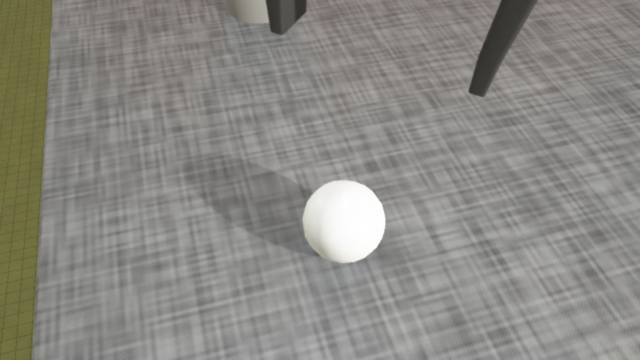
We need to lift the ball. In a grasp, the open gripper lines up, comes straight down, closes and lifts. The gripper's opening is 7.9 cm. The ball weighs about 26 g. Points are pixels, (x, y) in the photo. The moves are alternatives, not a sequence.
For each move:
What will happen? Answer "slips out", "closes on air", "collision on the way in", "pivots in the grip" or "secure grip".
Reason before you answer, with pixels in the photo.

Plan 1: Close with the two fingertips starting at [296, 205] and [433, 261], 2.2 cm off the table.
Way in: clear.
The fingers overlap it by 2.2 cm from their tips.
Width at the pads: 4.2 cm
Once gripped, the pads press on it head-on.
Weight: about 26 g
Center of mass: [343, 221], 0.3 cm horizontally from the middle of where it's gripped
The pads can hold that.
Answer: secure grip

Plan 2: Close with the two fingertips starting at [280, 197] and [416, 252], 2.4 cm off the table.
Way in: clear.
The fingers overlap it by 2.0 cm from their tips.
Width at the pads: 4.2 cm
Once gripped, the pads press on it about 10° from head-on.
Weight: about 26 g
Center of mass: [343, 221], 0.3 cm horizontally from the middle of where it's gripped
The pads can hold that.
Answer: secure grip

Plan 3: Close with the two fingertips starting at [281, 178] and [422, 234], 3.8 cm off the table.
Way in: clear.
The fingers overlap it by 0.5 cm from their tips.
They meet a corner or a slope.
That's too steep for friction to hold.
Answer: slips out

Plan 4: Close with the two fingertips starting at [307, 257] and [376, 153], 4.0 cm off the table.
Way in: clear.
The fingers overlap it by 0.4 cm from their tips.
They meet a corner or a slope.
That's too steep for friction to hold.
Answer: slips out

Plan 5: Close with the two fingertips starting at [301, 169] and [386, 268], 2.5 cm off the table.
Way in: clear.
The fingers overlap it by 1.9 cm from their tips.
Width at the pads: 4.2 cm
Once gripped, the pads press on it about 10° from head-on.
Weight: about 26 g
Center of mass: [343, 221], 0.1 cm horizontally from the middle of where it's gripped
The pads can hold that.
Answer: secure grip

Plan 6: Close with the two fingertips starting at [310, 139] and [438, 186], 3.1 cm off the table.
Way in: clear.
Between the pads: nothing. They close 0.9 cm to the side of it.
Answer: closes on air

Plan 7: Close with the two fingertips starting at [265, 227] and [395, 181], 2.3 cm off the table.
Way in: clear.
The fingers overlap it by 2.1 cm from their tips.
Width at the pads: 4.3 cm
Once gripped, the pads press on it head-on.
Weight: about 26 g
Center of mass: [343, 221], 1.2 cm horizontally from the middle of where it's gripped
The pads can hold that.
Answer: secure grip

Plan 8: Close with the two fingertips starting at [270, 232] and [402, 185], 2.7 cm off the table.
Way in: clear.
The fingers overlap it by 1.7 cm from their tips.
Width at the pads: 4.1 cm
Once gripped, the pads press on it about 10° from head-on.
Weight: about 26 g
Center of mass: [343, 221], 0.6 cm horizontally from the middle of where it's gripped
The pads can hold that.
Answer: secure grip
